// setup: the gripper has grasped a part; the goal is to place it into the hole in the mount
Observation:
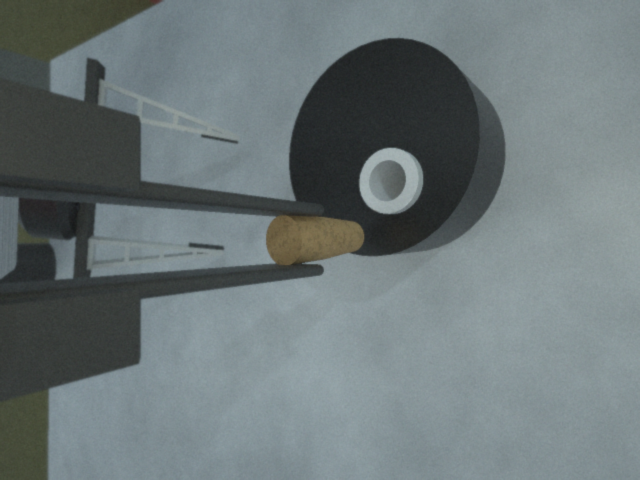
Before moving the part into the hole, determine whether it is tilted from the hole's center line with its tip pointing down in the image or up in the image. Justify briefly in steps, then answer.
Tip at (351, 236)
30 mm back along its center line: (303, 239)
If it were straight, that would be at (306, 237)
The difference has a component of 2.3 px down in the image
At about 2.74 px/mm, that's 2.3 / 2.74 = 0.8 mm
Its back end leans asin(0.8 / 30) = 2° that way, so its tip points up in the image
So: up
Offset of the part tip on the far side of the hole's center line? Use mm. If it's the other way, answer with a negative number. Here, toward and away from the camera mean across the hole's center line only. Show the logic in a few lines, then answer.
Tip at (351, 236), hole at (386, 180)
Gap along the axis ≈ 6.6 mm
Pushed straight in, it lands at (359, 236)
Its miss has a component of 22.0 px farther from the camera
Scale that way ≈ 2.06 px/mm
Offset = 22.0 / 2.06 = 10.7 mm
So: +10.7
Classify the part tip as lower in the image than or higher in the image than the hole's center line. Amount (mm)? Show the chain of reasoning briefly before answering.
Tip at (351, 236), hole at (386, 180)
Gap along the axis ≈ 6.6 mm
Pushed straight in, it lands at (359, 236)
Its miss has a component of 57.7 px down in the image
Scale that way ≈ 2.36 px/mm
Offset = 57.7 / 2.36 = 24.4 mm
So: lower, 24.4 mm
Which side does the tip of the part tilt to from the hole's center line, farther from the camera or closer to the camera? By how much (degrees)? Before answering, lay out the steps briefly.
If it were straight, the part would be seen about 32° from end-on
It's seen about 35° from end-on
Its back end leans 35 - 32 = 3° farther from the camera, so its tip points closer to the camera
So: closer, 3°
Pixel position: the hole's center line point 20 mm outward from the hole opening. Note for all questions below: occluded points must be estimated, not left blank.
(362, 175)
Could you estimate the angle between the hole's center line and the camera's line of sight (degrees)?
28°
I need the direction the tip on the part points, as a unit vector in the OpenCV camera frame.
[0.64, -0.04, 0.77]
